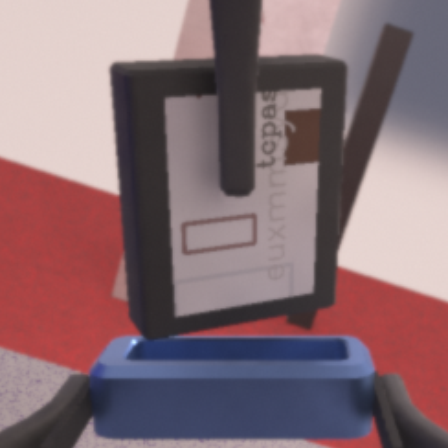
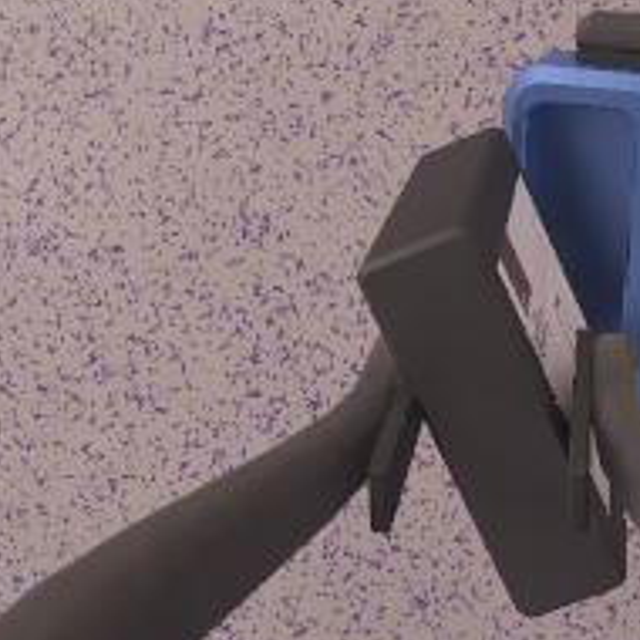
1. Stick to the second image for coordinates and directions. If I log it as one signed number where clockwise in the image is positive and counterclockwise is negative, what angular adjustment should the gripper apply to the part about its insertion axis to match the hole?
26°
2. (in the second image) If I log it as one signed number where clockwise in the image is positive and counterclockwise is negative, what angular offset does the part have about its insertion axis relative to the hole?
-26°
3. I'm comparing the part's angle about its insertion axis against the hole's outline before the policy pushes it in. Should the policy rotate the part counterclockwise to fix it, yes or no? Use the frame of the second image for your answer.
No.
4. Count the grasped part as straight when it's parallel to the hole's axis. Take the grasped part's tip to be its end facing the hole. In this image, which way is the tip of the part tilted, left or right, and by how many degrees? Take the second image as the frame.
Left, 9 degrees
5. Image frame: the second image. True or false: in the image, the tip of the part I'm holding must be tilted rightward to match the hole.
True
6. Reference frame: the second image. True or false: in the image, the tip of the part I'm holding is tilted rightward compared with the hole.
False
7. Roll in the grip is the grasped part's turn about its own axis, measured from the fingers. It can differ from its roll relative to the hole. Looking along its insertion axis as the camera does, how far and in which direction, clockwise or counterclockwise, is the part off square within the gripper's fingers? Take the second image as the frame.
It's 23° counterclockwise off square in the fingers.
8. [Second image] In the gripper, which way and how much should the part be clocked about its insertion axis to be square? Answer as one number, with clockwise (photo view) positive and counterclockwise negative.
23°
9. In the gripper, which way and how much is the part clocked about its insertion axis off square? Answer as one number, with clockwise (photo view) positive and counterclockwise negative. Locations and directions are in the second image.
-23°
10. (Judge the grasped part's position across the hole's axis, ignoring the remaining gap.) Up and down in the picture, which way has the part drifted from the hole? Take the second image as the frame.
Down
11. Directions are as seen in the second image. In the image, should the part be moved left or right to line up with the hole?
Right
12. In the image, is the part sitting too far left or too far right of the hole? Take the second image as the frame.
Left
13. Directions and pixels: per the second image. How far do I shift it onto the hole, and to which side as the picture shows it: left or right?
6 mm to the right
